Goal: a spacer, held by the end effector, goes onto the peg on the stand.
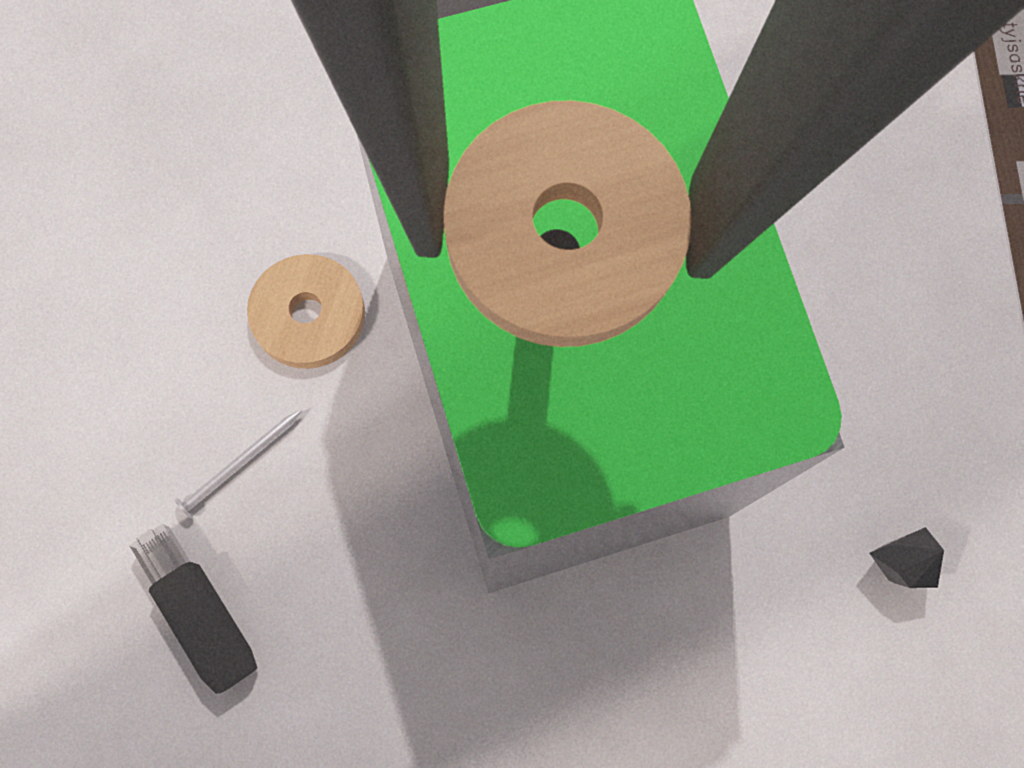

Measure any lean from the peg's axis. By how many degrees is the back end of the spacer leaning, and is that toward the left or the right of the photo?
2°, toward the left.

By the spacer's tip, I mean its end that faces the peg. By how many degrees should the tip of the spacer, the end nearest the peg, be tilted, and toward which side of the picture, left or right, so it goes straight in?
2° to the left
